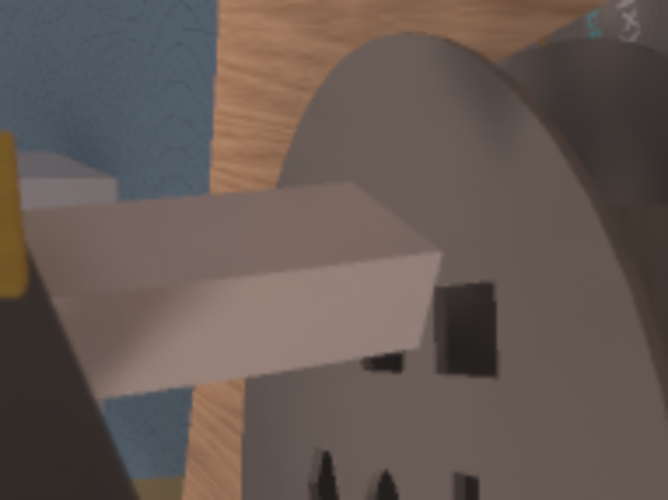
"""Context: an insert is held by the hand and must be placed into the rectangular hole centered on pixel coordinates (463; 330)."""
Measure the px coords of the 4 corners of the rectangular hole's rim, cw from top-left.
x=432, y=287, x=494, y=279, x=498, y=378, x=435, y=374
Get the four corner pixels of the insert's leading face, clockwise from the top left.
x=363, y=194, x=441, y=255, x=423, y=331, x=350, y=265
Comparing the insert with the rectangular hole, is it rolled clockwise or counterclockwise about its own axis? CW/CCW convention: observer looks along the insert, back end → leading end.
Clockwise
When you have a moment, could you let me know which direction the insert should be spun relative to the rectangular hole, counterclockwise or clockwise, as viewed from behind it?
Counterclockwise
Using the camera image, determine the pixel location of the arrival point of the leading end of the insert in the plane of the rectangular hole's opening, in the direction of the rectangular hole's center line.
x=509, y=255
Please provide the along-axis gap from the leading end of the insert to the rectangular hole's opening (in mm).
15
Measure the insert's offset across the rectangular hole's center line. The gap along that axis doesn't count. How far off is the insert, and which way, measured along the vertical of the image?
9 mm toward the top
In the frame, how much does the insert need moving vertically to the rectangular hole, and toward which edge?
9 mm, toward the bottom edge
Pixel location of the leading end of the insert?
x=393, y=260
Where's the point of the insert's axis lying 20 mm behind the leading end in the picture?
x=241, y=280
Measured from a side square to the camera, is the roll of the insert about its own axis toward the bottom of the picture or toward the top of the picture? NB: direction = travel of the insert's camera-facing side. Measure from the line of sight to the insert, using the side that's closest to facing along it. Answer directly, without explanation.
Down
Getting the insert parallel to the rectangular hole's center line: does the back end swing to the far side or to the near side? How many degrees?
12.2° to the far side
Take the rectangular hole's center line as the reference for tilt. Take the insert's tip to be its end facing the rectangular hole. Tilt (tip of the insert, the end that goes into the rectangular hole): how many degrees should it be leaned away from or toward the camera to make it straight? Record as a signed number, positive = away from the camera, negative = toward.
-12.2°
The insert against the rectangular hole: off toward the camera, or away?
toward the camera
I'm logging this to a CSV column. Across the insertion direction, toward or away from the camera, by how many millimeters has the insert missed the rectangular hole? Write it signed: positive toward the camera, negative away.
13
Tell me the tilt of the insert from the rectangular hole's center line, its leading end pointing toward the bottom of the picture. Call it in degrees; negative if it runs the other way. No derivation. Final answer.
-4.7
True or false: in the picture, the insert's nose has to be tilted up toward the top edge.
False
